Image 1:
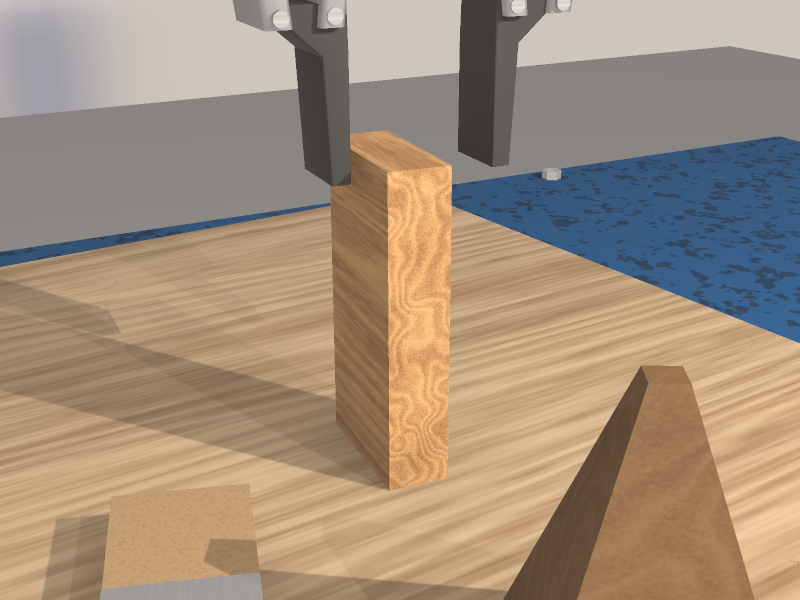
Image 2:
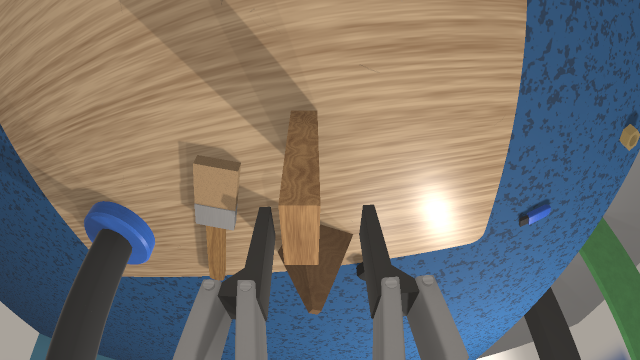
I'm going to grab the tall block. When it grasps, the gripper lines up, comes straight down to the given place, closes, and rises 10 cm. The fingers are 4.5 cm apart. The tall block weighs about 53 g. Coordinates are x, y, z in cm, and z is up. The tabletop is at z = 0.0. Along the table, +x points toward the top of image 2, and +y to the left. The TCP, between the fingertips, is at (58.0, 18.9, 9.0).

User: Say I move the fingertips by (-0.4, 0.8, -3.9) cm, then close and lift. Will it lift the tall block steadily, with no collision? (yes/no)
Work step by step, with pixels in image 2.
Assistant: Open fingertips: (267, 180) and (339, 178)
Their height above the table: 5.1 cm
Way in: clear.
The fingers overlap it by 4.7 cm from their tips.
Width at the pads: 1.9 cm
Once gripped, the pads press on it head-on.
Weight: about 53 g
Center of mass: (302, 178), 0.1 cm horizontally from the middle of where it's gripped
The pads can hold that.
Answer: yes
